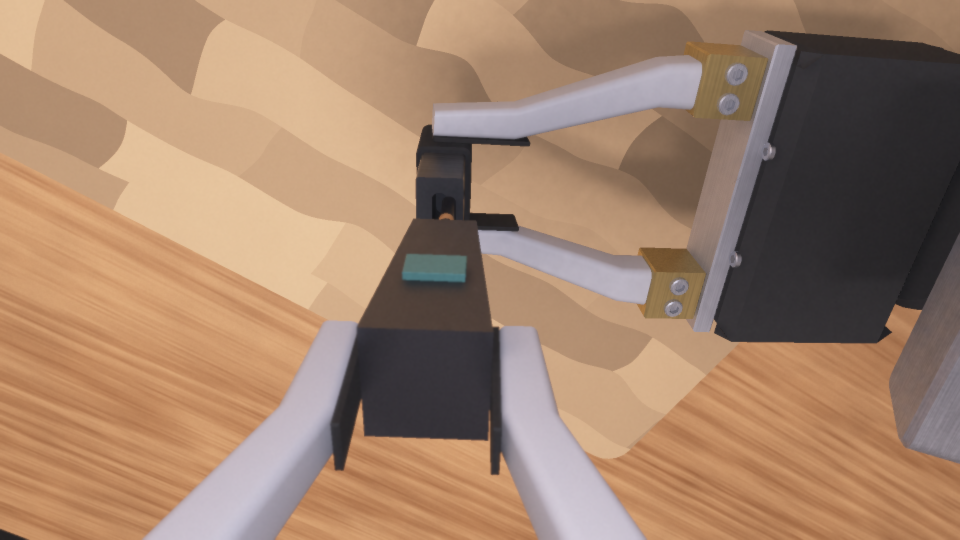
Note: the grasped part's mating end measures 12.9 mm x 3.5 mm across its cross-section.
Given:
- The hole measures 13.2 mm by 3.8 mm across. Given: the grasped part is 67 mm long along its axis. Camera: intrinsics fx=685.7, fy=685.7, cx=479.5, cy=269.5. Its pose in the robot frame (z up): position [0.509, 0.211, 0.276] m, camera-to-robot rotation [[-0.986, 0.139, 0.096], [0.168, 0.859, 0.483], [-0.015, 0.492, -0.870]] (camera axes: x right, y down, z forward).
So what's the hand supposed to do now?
Move the grasped part 2.5 mm left. Then push it straight in.
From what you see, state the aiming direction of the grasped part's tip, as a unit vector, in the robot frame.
[-0.01, 0.00, -1.00]
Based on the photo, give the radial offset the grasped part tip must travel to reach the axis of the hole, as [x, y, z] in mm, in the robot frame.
[2.3, -0.8, 0.0]
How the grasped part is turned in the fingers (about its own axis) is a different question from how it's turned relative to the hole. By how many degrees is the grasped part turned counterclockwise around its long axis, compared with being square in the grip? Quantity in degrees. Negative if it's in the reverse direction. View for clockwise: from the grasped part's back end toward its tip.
0
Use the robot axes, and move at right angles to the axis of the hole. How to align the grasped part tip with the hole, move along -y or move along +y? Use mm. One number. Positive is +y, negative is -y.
-0.8
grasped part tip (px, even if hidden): (449, 218)
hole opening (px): (439, 216)
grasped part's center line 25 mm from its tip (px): (442, 266)
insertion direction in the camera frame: [0.01, -0.49, 0.87]
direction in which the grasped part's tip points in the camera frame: [0.02, -0.49, 0.87]
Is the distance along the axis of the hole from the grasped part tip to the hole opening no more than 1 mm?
yes
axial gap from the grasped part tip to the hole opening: 0.2 mm
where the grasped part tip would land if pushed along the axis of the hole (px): (449, 218)
